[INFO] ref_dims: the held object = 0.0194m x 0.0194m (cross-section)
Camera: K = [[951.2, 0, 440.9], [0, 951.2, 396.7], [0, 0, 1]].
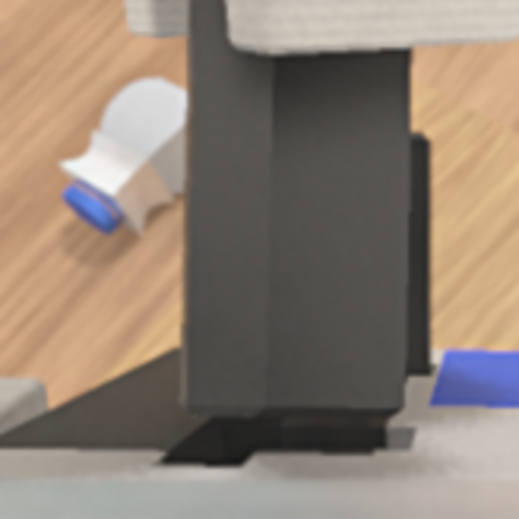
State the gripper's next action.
Swing the held object's rear end 3° left and 12° toward the camera, pivoting on its tip. Twist it 20° clockwise, as seen from its rear end. Shift the held object 1 mm right. Then slide it straight in.
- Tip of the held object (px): (292, 415)
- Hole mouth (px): (300, 436)
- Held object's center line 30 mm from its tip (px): (299, 87)
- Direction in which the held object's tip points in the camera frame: [-0.02, 1.00, 0.00]
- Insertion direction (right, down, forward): [0.00, 0.98, 0.21]
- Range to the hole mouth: 8.8 cm
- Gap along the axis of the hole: 2 mm
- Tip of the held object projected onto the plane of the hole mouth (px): (292, 436)
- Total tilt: 13°
